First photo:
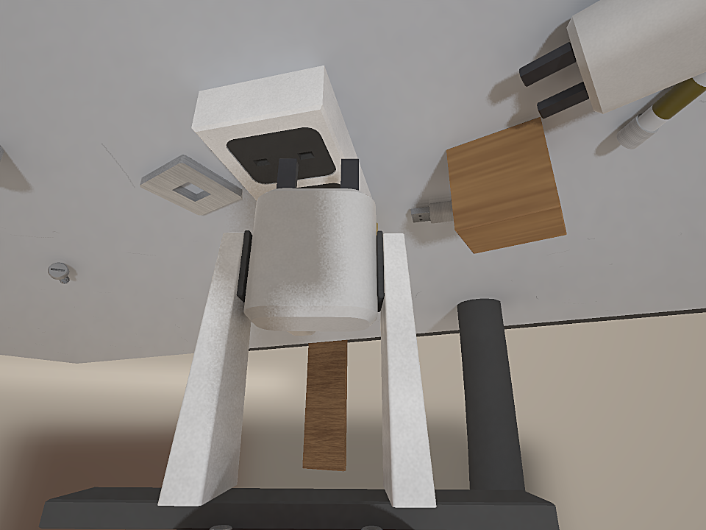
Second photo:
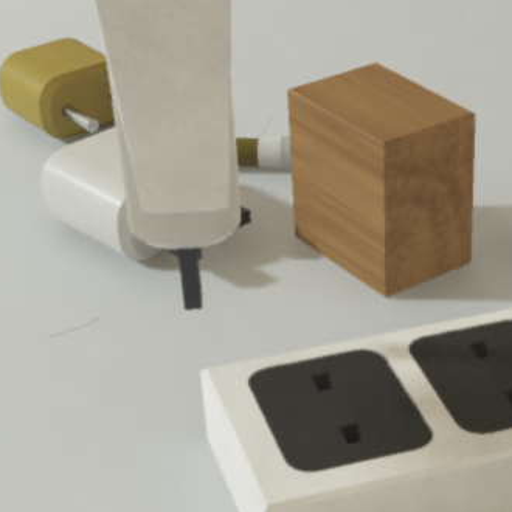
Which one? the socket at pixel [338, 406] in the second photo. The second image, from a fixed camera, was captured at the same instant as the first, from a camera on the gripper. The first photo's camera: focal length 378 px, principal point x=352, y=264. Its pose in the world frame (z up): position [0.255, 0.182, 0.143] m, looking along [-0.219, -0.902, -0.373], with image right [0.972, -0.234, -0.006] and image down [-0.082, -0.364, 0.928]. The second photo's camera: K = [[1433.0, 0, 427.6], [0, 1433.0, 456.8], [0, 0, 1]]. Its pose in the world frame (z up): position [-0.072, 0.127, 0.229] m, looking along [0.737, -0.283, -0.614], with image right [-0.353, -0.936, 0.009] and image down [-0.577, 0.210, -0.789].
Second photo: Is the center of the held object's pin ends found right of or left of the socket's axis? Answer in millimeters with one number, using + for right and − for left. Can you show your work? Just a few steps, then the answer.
Tip at x=193, y=278, socket at x=338, y=406
Gap along the axis ≈ 24.8 mm
Pushed straight in, it lands at x=203, y=367
Its miss has a component of 131.7 px left
Scale that way ≈ 4.22 px/mm
Offset = 131.7 / 4.22 = 31.2 mm
So: -31.2
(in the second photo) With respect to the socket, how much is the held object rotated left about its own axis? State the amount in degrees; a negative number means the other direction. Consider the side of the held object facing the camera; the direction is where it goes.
13
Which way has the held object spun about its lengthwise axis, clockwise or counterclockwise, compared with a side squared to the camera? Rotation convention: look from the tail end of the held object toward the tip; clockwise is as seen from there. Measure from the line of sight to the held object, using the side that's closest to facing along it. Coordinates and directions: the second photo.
clockwise
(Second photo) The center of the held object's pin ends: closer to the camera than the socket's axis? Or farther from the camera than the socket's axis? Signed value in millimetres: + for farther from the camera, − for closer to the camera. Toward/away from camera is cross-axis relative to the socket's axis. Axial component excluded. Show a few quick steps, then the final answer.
The second photo: tip at x=193, y=278, socket at x=338, y=406
The first photo: tip at x=319, y=161, socket at x=283, y=159
Let g be the gap along the axis, d the offset away from the second photo's camera, and s the offset to the right in the second photo
s ≈ -31.2 mm
In the second photo it looks 30.9 mm out along the axis: 0.81 g + 0.58 d + 0.03 s = 30.9
In the first photo it looks 12.7 mm across the axis (right is positive): 0.97 d + 0.23 s = 12.7
Solving: g = 24.6 mm, d = 20.5 mm
So: 20.5
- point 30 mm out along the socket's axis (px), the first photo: x=278, y=216
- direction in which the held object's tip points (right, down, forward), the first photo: [0.01, -0.93, 0.37]
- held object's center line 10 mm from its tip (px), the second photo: x=189, y=240
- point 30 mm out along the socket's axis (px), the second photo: x=334, y=296
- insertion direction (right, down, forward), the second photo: [-0.01, 0.79, 0.61]
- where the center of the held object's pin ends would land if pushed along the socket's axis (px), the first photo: x=322, y=107
